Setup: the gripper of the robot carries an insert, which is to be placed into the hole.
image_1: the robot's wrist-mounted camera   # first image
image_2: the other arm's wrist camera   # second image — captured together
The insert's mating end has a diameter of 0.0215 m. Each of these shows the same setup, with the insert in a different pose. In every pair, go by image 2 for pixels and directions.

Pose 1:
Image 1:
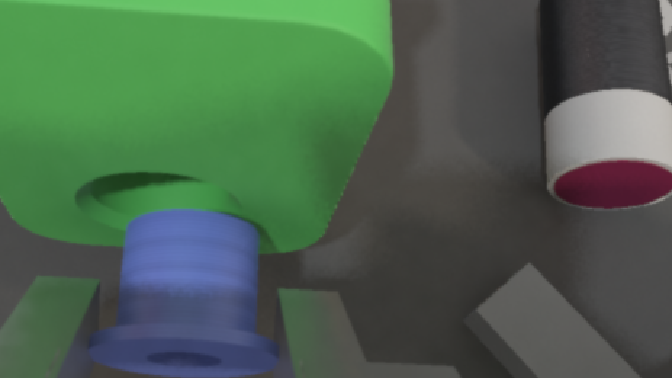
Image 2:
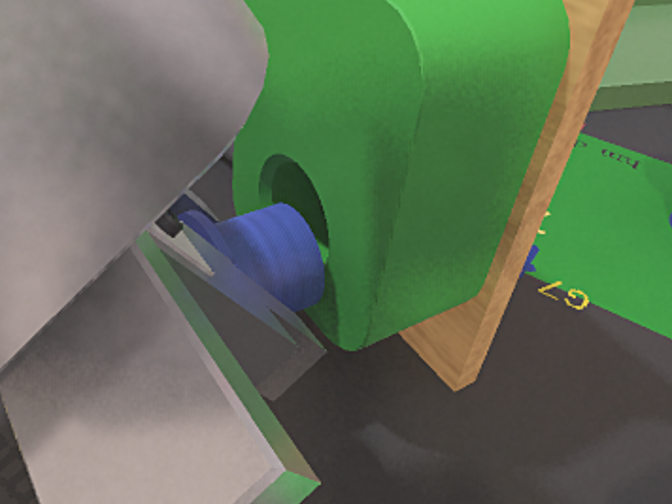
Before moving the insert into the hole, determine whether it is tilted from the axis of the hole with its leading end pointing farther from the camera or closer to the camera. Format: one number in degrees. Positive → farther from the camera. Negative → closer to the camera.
0

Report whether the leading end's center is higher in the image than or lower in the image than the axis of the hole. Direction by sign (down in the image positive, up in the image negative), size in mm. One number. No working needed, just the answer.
7.4

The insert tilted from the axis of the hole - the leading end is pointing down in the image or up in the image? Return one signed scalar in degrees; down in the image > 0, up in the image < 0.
0

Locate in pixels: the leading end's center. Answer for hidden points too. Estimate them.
[293, 254]

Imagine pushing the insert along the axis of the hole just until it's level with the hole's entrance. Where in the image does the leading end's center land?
[303, 251]

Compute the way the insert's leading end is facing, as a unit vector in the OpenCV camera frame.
[0.87, -0.29, 0.40]

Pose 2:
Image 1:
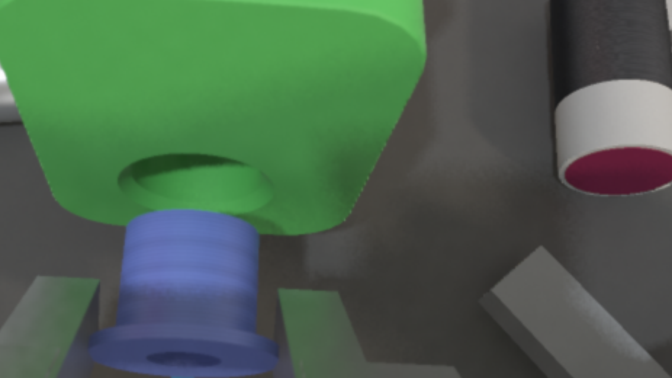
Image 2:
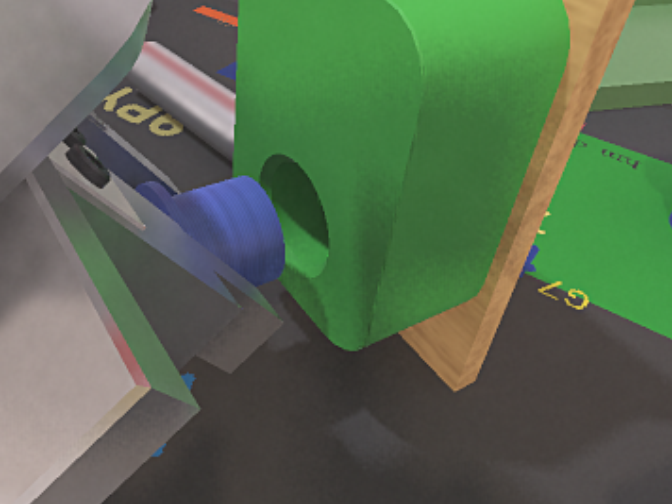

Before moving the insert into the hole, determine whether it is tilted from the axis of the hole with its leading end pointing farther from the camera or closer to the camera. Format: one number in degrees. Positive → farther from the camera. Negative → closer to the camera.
0

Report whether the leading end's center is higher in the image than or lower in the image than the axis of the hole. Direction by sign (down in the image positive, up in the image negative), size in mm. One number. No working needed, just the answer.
0.0

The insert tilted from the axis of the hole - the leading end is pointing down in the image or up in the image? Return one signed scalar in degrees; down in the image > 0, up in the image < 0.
0

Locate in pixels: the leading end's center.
[256, 228]

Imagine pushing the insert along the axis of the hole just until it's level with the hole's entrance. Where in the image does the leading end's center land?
[291, 216]

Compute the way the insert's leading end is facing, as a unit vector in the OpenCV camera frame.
[0.87, -0.29, 0.40]

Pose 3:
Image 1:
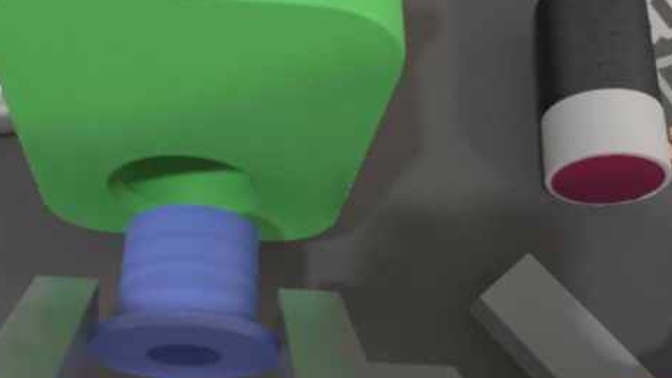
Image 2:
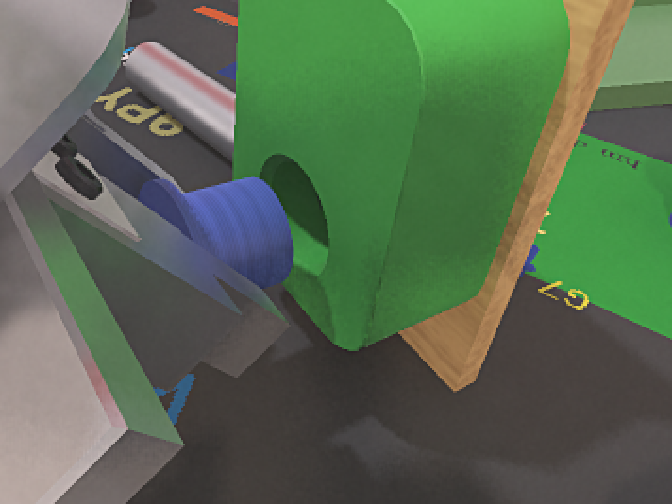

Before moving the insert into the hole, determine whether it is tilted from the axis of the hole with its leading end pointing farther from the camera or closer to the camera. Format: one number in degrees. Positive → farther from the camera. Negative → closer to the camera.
2

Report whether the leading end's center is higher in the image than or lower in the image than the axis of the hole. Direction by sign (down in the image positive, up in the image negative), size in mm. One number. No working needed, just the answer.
0.8

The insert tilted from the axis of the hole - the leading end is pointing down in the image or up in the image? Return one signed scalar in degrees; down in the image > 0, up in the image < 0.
2

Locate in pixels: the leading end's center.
[262, 230]

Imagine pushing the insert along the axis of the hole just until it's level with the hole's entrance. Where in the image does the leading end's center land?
[296, 219]

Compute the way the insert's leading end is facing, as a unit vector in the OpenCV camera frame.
[0.86, -0.26, 0.43]
